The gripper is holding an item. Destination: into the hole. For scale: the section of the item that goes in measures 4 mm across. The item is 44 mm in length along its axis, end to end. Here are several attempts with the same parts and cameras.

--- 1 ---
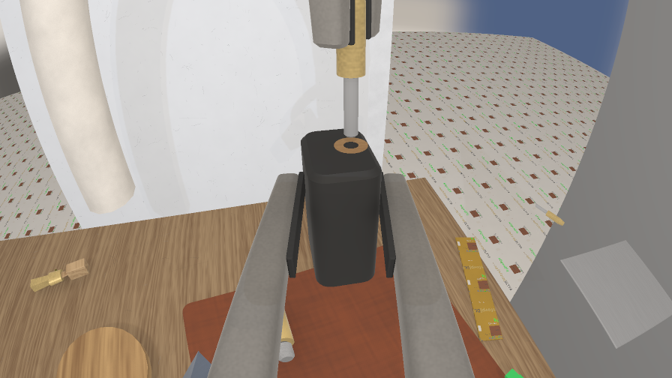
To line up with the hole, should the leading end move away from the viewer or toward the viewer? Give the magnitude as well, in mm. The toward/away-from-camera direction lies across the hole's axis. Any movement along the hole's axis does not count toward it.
0.0 mm
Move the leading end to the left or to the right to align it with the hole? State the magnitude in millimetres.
0.0 mm
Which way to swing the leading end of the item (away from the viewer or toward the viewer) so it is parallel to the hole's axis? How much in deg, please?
0°
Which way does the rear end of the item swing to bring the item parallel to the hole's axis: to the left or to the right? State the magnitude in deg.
0°
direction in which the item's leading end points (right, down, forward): [0.01, 0.83, 0.56]
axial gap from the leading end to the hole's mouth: 3.1 mm

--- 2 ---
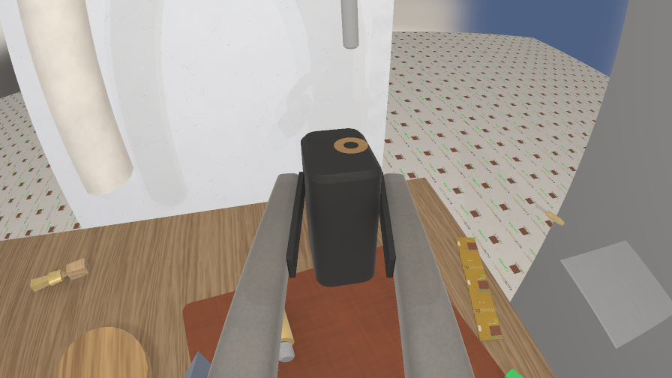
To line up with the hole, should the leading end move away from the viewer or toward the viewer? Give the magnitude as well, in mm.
0.0 mm
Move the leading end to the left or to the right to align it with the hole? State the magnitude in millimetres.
0.0 mm
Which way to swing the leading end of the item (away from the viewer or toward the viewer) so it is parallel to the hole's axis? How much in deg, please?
toward, 4°
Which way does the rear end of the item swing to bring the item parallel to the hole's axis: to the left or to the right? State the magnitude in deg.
right, 2°
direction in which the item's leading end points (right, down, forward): [0.05, 0.79, 0.61]
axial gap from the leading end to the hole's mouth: 28.2 mm

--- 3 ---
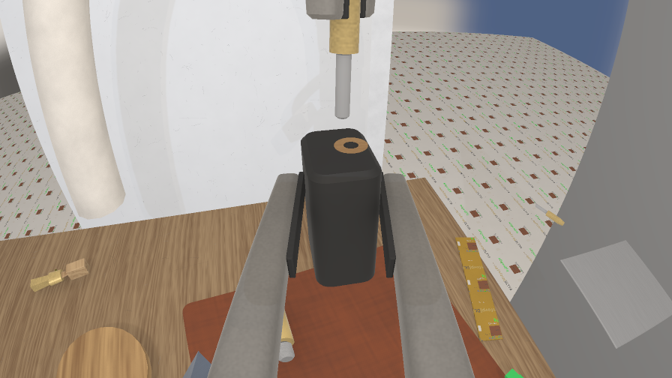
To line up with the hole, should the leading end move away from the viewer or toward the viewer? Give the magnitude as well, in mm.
away, 1.0 mm
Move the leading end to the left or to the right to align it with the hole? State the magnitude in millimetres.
right, 2.4 mm
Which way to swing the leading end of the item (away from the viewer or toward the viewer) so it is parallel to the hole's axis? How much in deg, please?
away, 4°
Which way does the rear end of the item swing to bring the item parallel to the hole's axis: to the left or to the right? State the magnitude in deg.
left, 2°
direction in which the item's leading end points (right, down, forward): [-0.02, 0.87, 0.50]
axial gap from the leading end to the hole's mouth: 9.1 mm

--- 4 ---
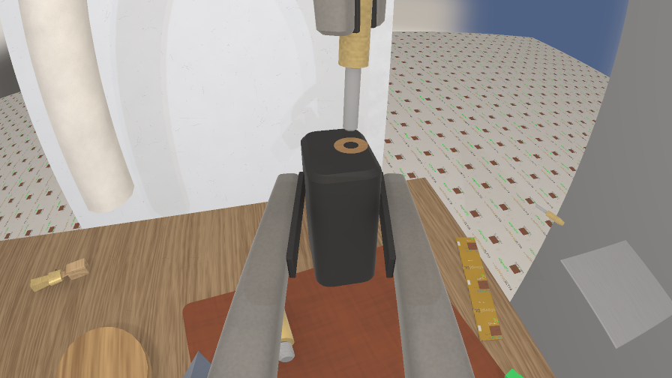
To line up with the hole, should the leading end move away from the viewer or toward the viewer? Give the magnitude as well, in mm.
away, 3.3 mm
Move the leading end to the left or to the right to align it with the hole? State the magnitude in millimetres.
right, 0.2 mm
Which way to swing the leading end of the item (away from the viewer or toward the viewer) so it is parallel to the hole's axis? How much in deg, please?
0°
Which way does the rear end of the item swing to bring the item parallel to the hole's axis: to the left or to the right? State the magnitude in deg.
left, 3°
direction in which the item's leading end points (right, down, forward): [-0.04, 0.83, 0.55]
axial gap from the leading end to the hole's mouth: 6.6 mm

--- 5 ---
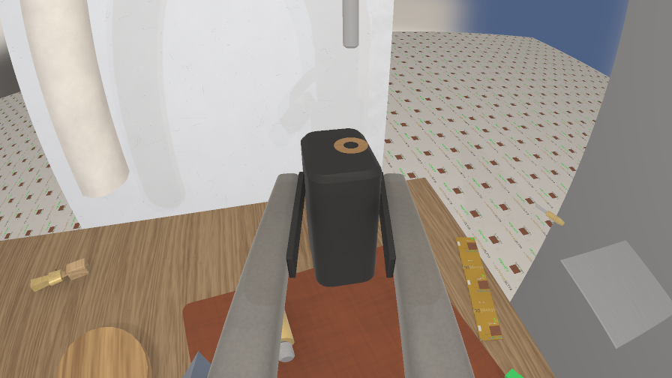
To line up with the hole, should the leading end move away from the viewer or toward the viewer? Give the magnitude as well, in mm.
away, 0.1 mm
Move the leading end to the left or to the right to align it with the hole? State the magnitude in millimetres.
0.0 mm
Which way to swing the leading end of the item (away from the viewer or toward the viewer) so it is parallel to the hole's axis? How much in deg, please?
0°
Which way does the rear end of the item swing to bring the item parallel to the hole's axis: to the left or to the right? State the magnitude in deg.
0°
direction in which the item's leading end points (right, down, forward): [0.01, 0.83, 0.56]
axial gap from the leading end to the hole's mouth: 28.3 mm

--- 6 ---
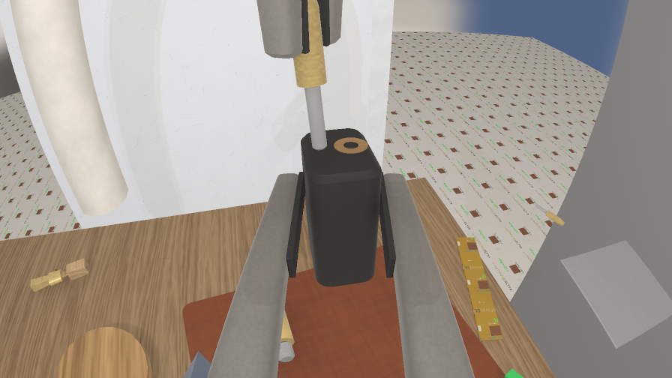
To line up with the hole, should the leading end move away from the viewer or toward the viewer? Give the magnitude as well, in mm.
away, 5.9 mm
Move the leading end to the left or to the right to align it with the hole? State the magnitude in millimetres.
right, 8.6 mm
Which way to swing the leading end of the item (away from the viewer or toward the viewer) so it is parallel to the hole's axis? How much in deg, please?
away, 3°
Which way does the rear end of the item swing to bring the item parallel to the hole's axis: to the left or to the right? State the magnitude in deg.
right, 4°
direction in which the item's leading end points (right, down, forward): [0.09, 0.85, 0.52]
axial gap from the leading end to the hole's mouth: 2.5 mm

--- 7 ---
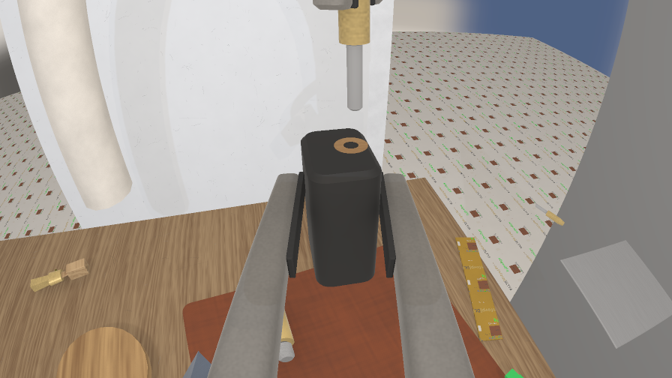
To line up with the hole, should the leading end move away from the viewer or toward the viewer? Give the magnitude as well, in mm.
away, 3.3 mm
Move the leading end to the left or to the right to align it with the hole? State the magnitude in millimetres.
left, 1.1 mm
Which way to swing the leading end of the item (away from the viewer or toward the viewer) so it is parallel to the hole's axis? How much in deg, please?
toward, 1°
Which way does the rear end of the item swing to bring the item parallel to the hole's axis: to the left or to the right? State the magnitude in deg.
right, 1°
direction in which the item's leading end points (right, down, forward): [0.02, 0.82, 0.58]
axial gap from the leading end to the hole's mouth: 12.5 mm

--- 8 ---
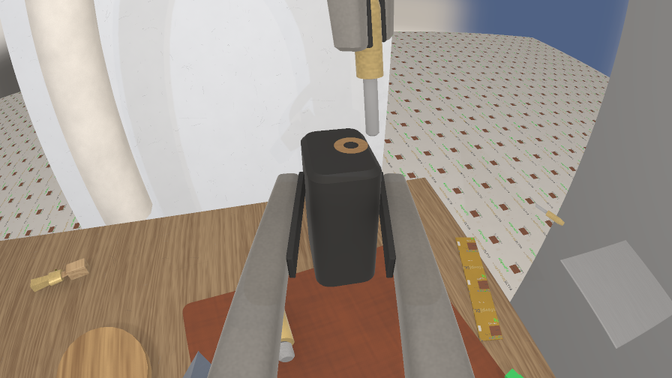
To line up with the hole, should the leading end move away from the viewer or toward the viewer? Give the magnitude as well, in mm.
toward, 5.0 mm
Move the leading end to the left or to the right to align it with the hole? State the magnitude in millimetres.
left, 6.2 mm
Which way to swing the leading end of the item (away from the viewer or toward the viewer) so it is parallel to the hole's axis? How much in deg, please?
away, 2°
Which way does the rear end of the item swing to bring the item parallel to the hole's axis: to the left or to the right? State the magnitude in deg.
right, 4°
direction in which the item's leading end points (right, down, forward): [0.08, 0.84, 0.53]
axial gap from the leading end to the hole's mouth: 1.2 mm
